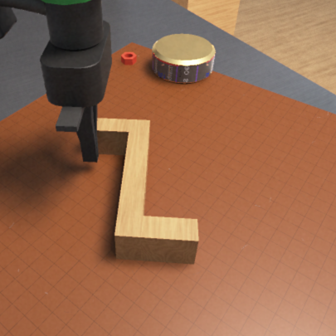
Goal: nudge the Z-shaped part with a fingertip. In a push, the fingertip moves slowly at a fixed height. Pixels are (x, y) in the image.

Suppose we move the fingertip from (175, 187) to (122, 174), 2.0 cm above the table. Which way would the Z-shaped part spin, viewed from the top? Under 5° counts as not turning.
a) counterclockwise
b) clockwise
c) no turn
c
